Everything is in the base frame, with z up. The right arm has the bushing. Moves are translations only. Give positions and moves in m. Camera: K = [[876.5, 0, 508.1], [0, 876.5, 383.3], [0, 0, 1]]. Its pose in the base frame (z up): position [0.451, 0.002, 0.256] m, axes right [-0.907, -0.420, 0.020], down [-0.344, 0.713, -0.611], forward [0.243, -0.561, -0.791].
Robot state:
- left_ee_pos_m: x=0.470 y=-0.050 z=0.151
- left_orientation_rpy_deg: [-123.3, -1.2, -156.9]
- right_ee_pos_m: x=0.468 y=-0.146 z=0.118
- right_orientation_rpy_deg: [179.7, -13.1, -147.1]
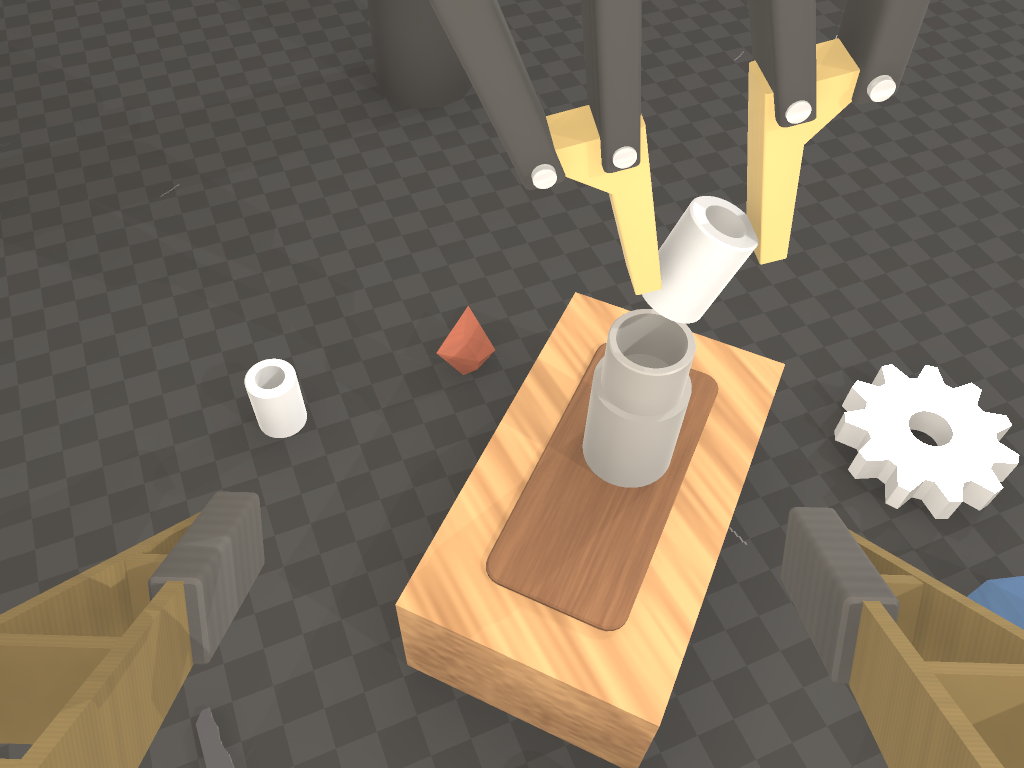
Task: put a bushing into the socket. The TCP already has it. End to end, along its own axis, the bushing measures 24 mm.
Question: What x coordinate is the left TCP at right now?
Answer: 0.470 m
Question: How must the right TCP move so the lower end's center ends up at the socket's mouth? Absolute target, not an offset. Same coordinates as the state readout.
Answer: x=0.470 y=-0.143 z=0.105
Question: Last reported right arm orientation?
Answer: [179.7, -13.1, -147.1]
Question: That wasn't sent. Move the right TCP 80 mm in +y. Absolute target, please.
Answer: x=0.468 y=-0.066 z=0.118
